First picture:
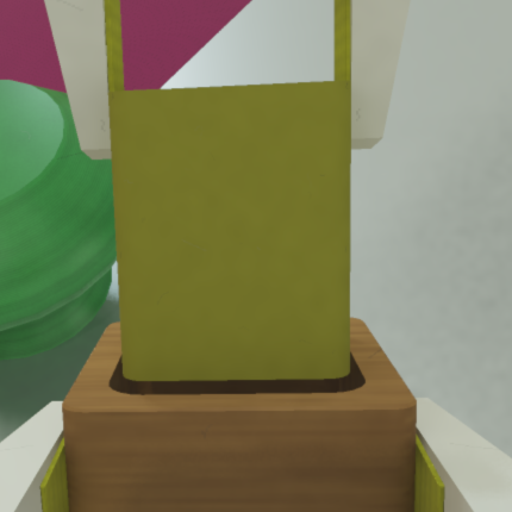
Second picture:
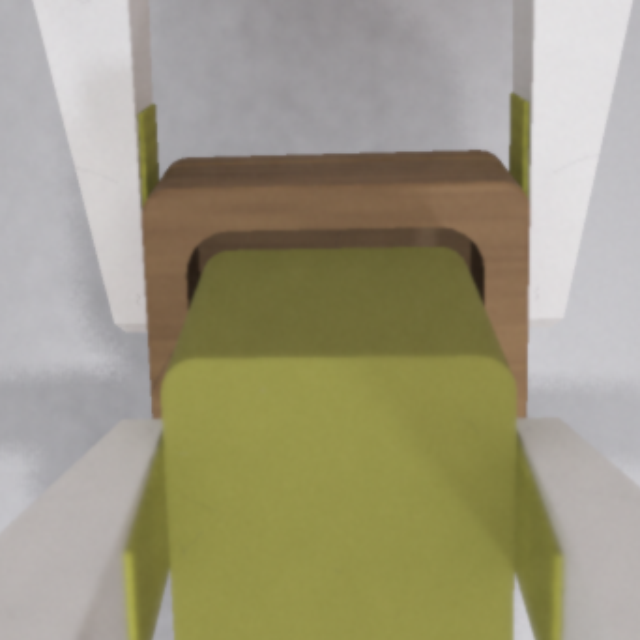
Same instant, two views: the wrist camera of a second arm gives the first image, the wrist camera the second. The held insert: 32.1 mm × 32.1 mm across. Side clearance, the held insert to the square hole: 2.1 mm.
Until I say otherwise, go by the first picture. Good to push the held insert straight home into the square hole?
Yes. It's lined up and straight, so slide it straight in.
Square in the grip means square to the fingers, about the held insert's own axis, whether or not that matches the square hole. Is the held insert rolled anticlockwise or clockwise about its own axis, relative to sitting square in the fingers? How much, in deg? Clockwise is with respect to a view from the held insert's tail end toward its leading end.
0°
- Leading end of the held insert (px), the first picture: (234,347)
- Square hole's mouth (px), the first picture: (234,355)
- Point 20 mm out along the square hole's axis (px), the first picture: (231,229)
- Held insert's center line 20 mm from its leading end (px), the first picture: (231,221)
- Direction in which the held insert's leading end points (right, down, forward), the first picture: [0.04, 0.98, 0.20]
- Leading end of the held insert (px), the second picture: (335,374)
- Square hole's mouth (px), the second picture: (335,370)
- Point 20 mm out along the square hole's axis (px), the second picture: (337,433)
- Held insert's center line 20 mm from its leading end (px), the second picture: (337,438)
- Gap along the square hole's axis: 1 mm
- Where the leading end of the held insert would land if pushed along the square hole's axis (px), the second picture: (335,370)
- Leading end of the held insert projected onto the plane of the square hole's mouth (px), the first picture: (234,355)
